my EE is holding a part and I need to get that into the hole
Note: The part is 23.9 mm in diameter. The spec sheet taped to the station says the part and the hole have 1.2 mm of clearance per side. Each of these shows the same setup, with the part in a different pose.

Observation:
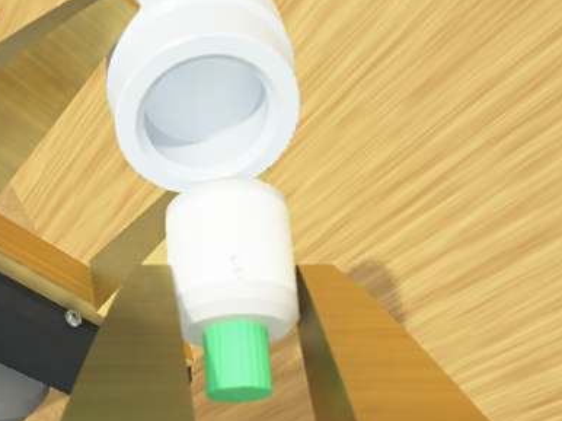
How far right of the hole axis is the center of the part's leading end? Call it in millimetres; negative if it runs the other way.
0.3
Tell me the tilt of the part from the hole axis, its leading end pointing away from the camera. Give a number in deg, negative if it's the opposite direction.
-19
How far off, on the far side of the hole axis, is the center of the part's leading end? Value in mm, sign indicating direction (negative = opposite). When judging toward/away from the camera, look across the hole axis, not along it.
7.1
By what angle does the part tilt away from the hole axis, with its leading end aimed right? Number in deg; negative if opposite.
6
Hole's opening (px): (207, 122)

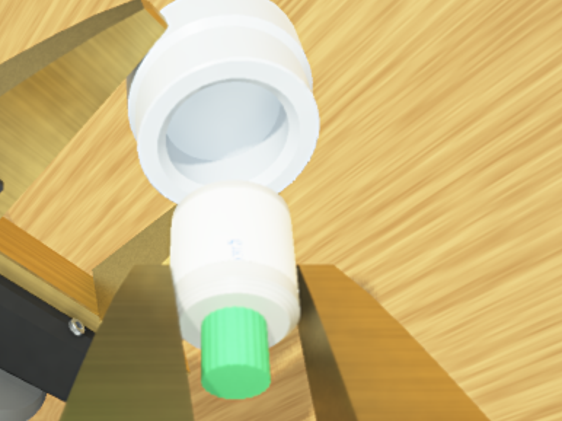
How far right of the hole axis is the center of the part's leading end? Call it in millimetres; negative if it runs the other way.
-2.7
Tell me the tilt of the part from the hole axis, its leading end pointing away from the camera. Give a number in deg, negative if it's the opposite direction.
-4
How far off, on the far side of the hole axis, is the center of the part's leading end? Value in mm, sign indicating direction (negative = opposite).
5.8
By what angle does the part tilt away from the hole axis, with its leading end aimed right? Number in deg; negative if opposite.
7
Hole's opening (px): (228, 143)
